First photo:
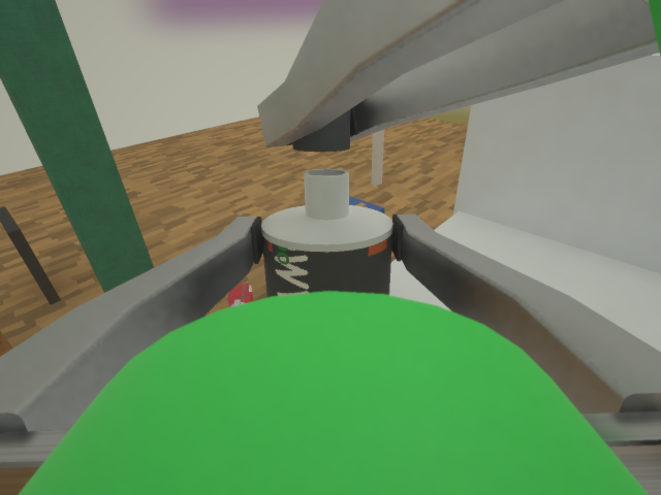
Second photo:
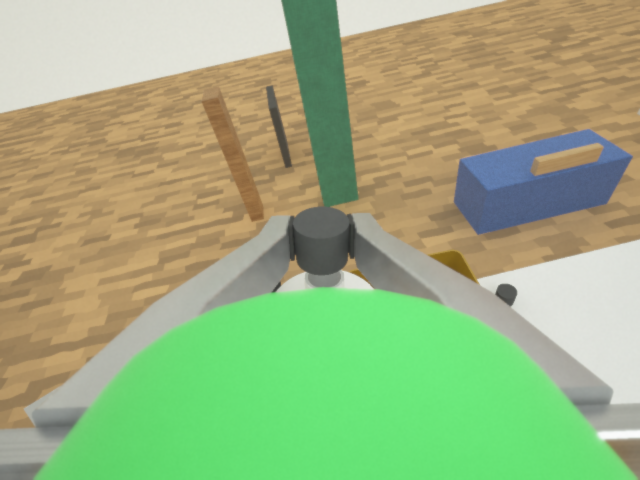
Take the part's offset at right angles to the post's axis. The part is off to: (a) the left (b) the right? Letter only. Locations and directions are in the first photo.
a
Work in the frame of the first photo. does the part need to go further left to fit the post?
no
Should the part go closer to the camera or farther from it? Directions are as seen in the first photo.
Closer
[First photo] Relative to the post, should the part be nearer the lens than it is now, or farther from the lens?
Nearer
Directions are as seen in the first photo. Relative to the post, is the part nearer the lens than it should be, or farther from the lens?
Farther
